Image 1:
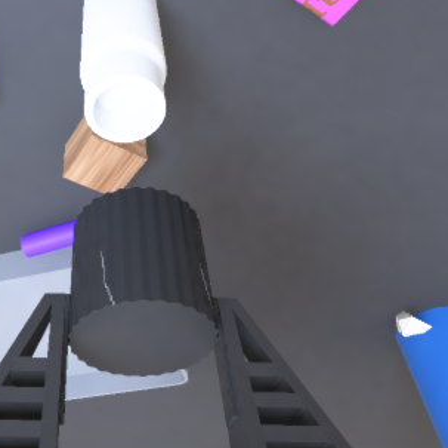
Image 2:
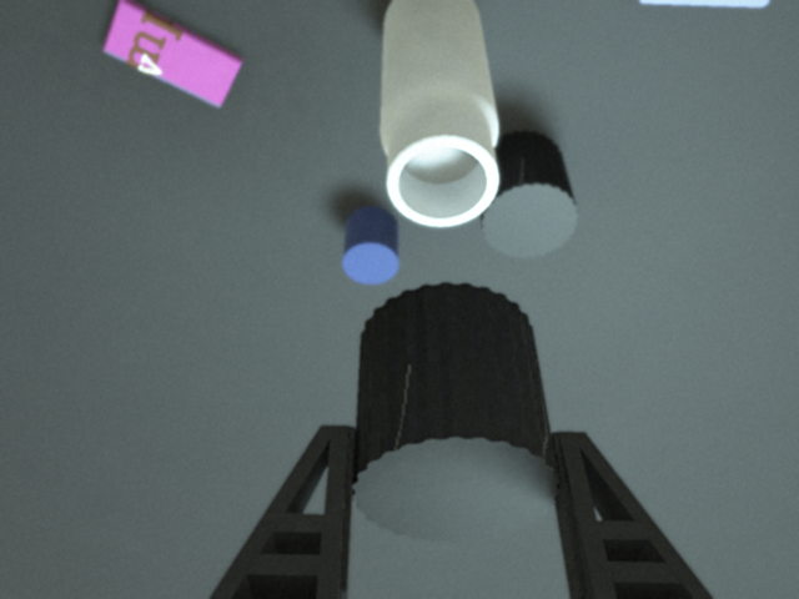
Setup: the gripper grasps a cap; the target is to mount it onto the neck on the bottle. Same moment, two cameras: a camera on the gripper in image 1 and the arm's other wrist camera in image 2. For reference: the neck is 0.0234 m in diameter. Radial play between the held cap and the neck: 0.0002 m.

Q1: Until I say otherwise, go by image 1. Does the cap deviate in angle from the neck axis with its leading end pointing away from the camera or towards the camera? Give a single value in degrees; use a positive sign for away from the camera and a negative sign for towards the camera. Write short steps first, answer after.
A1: If it were straight, the cap would be seen about 49° from end-on
It's seen about 49° from end-on
Its rear end leans 49 - 49 = 0°
So: 0
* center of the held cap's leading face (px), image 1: [136, 231]
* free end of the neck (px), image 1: [125, 111]
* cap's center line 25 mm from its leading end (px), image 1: [142, 328]
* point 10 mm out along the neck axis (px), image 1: [126, 133]
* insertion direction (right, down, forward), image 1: [0.00, -0.72, 0.70]
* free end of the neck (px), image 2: [442, 184]
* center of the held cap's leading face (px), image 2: [446, 343]
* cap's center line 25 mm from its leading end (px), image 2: [454, 476]
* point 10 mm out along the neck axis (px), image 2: [444, 214]
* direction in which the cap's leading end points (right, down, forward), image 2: [0.00, -0.72, 0.70]
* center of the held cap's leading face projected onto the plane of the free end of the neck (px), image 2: [436, 181]
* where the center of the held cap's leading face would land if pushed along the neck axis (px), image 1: [129, 113]
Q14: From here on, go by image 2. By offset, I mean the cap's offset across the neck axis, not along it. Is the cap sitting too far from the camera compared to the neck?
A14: No
